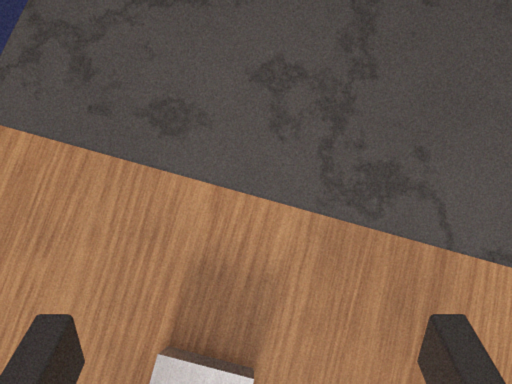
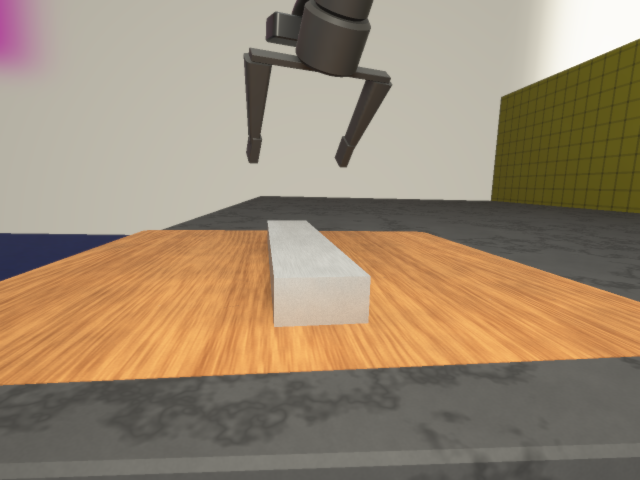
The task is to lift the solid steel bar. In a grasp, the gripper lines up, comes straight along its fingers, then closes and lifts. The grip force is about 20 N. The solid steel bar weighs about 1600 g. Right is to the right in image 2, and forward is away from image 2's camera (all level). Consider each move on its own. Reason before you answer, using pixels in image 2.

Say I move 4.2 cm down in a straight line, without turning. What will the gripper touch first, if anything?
Path of the gripper's tip: (298, 160) to (298, 198)
Height above the table: 8.6 cm to 4.4 cm
Nothing is in the way.
Answer: Nothing

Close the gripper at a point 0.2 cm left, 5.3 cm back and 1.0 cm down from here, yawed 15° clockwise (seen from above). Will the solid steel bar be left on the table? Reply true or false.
Open fingertips: (243, 165) and (340, 168)
Their height above the table: 7.6 cm
Way in: clear.
Between the pads: nothing. They close 7.7 cm to the side of it.
Answer: true
